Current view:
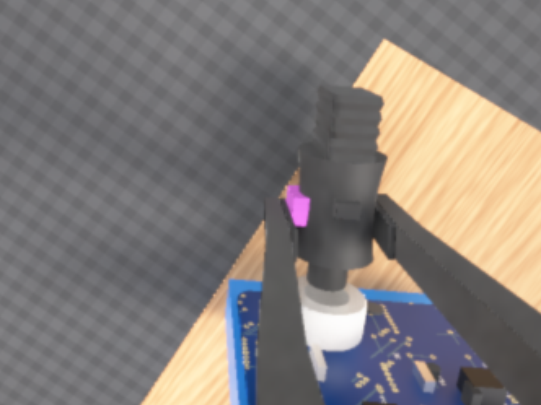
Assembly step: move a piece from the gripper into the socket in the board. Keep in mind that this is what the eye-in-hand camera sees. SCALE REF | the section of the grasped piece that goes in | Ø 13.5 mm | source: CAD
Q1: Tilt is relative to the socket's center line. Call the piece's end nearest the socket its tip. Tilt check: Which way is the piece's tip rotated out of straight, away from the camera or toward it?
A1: The tip is rotated 2° toward the camera.
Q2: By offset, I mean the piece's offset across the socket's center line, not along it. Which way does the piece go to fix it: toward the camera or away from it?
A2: Toward the camera, 3.5 mm.
